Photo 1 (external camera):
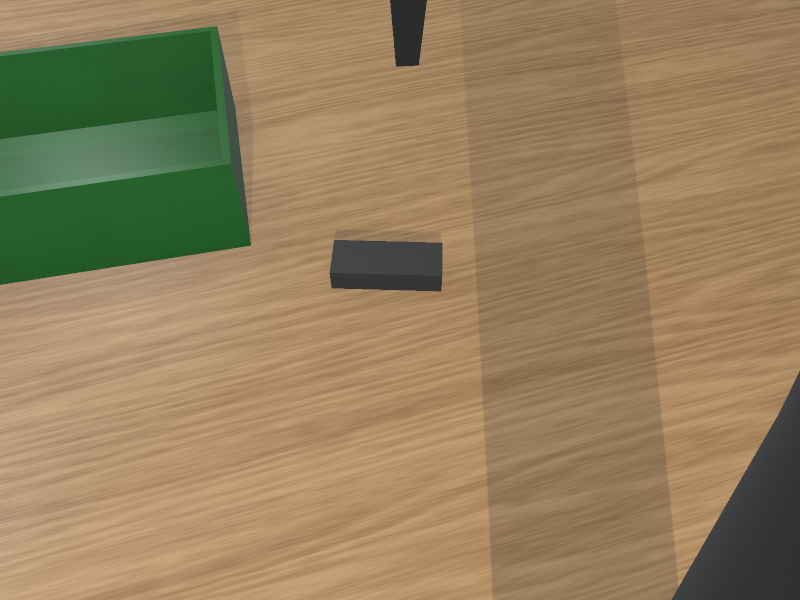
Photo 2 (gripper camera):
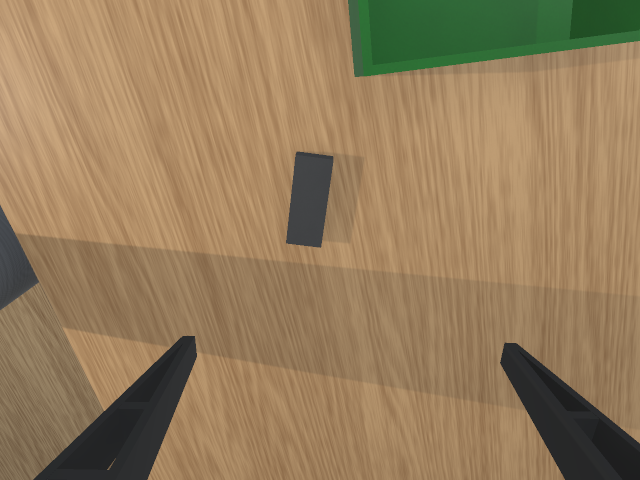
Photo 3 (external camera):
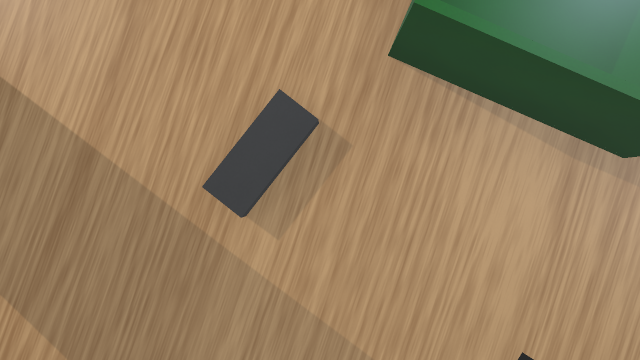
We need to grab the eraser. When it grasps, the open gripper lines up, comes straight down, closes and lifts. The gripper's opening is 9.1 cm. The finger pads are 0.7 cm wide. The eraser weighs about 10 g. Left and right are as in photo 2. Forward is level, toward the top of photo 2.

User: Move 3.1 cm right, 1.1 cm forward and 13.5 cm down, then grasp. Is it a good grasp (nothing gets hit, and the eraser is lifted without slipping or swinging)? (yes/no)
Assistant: no

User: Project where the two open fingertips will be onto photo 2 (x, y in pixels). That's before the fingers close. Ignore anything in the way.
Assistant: [310, 193] and [465, 197]

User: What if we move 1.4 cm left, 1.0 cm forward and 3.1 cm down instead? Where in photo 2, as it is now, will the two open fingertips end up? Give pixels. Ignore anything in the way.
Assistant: [177, 271] and [432, 276]

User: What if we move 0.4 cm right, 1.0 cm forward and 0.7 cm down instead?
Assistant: [212, 304] and [511, 311]

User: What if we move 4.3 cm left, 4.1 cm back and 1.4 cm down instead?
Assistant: [101, 416] and [351, 422]

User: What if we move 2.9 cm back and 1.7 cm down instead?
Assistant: [217, 387] and [470, 392]
